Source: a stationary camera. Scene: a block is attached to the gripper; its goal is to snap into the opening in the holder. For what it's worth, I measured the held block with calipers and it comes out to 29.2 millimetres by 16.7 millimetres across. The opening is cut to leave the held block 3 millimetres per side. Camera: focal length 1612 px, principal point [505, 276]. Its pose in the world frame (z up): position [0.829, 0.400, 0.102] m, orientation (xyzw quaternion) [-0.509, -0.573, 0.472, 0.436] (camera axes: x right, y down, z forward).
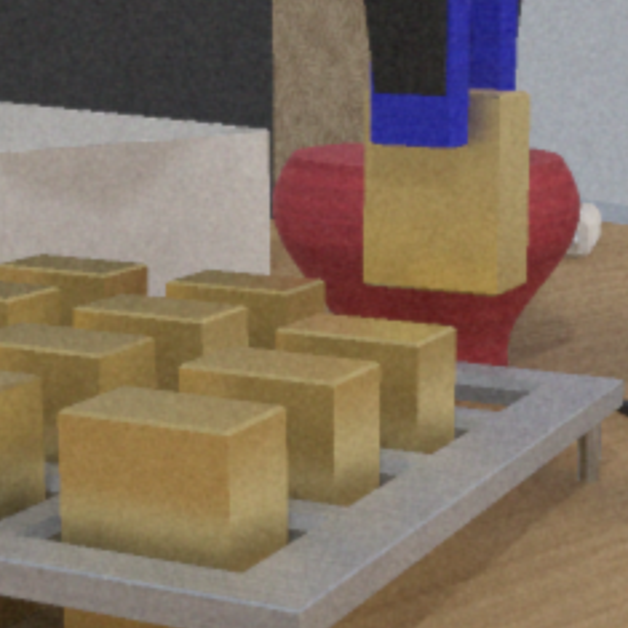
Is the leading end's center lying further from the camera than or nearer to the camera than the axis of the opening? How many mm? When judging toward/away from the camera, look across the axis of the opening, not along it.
Hard to tell from this view: probably between 4.0 mm nearer and 6.0 mm further. I'd look again from closer, or from another side.
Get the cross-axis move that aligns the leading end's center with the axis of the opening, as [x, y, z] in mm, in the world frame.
[2.0, -1.5, 0.0]
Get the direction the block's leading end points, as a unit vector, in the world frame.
[0.01, 0.00, -1.00]
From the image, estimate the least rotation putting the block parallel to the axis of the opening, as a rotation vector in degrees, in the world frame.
[0, 0, 0]
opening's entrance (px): [435, 386]
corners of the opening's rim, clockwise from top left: [334, 389], [382, 366], [534, 383], [494, 408]
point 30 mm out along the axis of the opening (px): [437, 243]
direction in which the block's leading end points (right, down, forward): [-0.02, 0.99, 0.17]
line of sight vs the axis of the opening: 76 degrees
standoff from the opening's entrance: 21.1 mm
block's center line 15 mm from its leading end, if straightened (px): [446, 212]
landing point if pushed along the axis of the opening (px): [444, 384]
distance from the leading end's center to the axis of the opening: 2.5 mm
